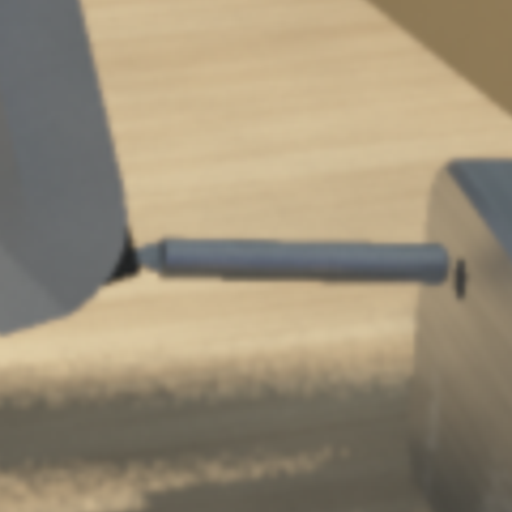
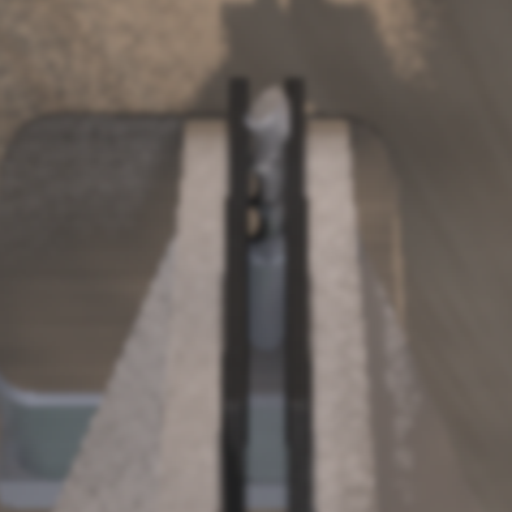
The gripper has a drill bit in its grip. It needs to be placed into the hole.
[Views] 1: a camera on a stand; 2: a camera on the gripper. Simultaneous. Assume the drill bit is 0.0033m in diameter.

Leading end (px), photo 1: (444, 264)
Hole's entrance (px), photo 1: (460, 278)
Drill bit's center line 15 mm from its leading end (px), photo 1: (260, 260)
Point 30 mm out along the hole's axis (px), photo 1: (88, 280)
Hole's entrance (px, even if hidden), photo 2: (275, 321)
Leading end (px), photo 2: (266, 332)
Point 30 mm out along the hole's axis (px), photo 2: (282, 192)
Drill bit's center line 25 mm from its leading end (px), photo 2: (266, 237)
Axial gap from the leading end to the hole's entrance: 1.6 mm
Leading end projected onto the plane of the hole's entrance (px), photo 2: (266, 338)
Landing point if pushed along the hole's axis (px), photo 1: (464, 264)

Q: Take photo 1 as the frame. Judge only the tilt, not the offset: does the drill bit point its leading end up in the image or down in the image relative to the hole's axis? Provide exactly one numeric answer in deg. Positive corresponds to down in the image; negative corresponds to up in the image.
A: 1.4

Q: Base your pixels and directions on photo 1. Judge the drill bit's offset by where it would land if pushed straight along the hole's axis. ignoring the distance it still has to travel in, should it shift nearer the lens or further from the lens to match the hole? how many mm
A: further from the lens, 1.3 mm

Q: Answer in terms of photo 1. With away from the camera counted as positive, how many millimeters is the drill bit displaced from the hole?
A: -1.3 mm

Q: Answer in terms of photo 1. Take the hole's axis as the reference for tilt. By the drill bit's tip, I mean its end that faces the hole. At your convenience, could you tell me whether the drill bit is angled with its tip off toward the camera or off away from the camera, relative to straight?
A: Away

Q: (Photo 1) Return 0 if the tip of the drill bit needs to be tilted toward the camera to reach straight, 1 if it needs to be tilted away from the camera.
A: 0

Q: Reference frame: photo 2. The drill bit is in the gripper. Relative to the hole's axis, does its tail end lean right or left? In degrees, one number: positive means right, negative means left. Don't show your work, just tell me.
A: -0.9

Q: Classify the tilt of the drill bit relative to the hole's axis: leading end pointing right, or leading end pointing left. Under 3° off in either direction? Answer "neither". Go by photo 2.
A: neither

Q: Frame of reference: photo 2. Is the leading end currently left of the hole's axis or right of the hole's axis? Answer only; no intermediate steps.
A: Left

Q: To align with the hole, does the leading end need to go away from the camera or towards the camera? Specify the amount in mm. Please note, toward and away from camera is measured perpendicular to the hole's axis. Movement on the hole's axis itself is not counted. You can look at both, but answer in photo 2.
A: 1.6 mm away

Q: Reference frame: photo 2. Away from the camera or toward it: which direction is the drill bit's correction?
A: Away from the camera.
